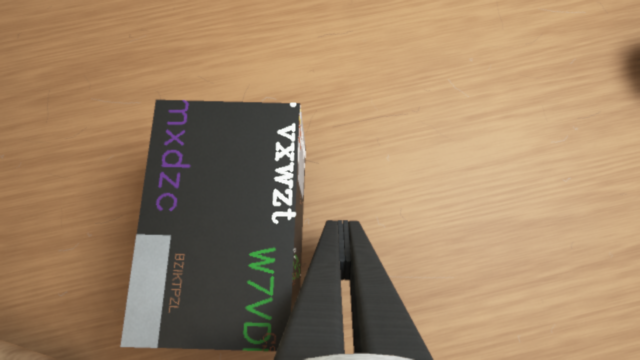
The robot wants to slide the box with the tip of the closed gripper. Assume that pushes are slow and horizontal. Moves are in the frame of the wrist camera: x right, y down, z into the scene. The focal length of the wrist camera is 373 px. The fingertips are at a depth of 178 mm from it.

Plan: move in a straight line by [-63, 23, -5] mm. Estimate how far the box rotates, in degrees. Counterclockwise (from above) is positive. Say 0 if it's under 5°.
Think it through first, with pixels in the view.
The push goes from [342, 229] to [207, 279].
In the view, it goes mostly left.
The center of mass is at [234, 224].
The push's line passes below the center of mass.
Pushing left, below the center of mass, turns it clockwise.
Answer: -47
